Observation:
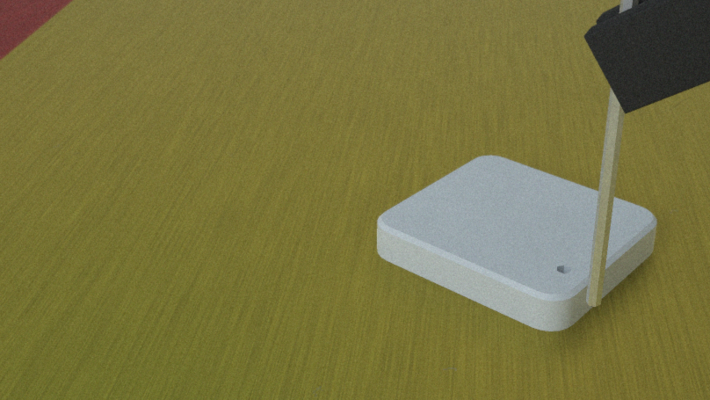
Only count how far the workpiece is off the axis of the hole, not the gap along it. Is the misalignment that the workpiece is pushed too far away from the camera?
No
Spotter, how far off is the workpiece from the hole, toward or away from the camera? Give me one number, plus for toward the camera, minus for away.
+24.7 mm
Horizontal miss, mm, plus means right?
7.5 mm
